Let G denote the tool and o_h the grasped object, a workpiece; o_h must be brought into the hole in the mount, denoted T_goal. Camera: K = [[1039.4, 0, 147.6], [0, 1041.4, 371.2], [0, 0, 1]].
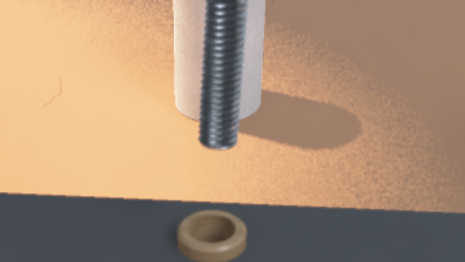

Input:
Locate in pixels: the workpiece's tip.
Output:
(217, 142)

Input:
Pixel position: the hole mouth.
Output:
(211, 228)

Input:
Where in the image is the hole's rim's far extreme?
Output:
(212, 214)

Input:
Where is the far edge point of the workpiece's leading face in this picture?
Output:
(217, 133)

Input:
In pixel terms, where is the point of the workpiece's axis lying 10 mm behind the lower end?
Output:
(222, 63)

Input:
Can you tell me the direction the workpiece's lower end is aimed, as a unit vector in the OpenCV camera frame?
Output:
[-0.02, 0.78, 0.62]

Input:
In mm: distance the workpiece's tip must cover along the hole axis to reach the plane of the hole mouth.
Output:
12 mm

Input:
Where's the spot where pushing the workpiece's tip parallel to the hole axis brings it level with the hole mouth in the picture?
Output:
(216, 223)

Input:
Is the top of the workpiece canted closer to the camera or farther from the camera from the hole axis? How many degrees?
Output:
6 degrees farther

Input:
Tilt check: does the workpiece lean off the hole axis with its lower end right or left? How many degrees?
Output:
3 degrees left

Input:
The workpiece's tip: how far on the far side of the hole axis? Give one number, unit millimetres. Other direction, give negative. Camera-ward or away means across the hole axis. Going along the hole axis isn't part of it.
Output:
1
